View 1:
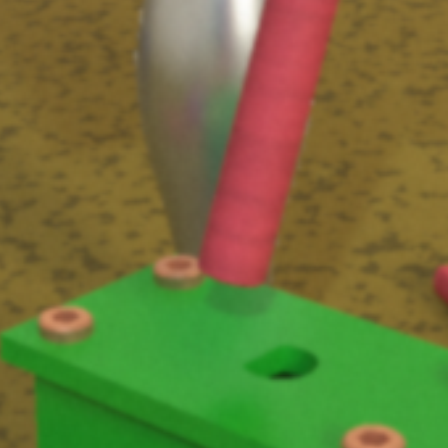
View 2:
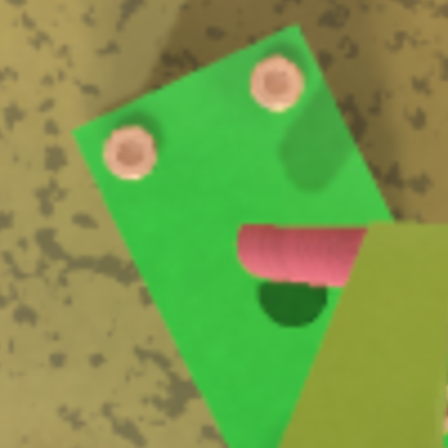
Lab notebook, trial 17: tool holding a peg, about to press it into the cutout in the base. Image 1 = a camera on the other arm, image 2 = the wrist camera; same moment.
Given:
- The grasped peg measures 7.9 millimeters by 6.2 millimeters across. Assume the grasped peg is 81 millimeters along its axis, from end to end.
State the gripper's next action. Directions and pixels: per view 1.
Swing the peg's back end 14 degrees left and 8 degrees closer to the camera, pivoting on its tip. Turn it 28 degrees counterclockwise, as seen from its back end. Move the peg 5.6 mm right and 4.3 mm closer to the camera. Then guide it straight in.
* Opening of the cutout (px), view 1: (279, 362)
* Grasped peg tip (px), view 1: (230, 275)
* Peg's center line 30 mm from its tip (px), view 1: (297, 16)
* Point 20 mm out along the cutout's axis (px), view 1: (281, 195)
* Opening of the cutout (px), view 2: (292, 292)
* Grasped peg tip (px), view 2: (267, 244)
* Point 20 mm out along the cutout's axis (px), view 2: (302, 306)
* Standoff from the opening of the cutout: 8.6 mm
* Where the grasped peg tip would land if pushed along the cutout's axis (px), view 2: (264, 240)
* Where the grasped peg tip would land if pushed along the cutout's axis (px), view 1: (230, 344)
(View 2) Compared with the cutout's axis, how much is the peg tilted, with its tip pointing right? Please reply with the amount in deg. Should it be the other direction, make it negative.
-16
